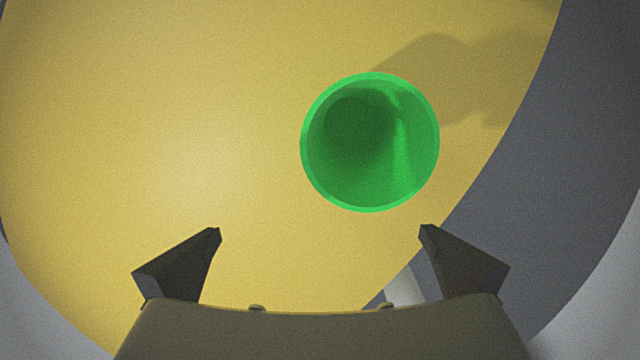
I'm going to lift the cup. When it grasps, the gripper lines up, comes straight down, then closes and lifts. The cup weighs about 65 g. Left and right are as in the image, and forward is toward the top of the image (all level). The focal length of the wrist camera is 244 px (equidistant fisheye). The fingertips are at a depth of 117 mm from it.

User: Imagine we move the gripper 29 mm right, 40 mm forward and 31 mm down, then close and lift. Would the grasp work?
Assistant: Yes.

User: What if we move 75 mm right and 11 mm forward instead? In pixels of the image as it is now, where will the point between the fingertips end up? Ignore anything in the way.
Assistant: [461, 210]

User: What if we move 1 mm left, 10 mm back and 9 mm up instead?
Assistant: [318, 263]
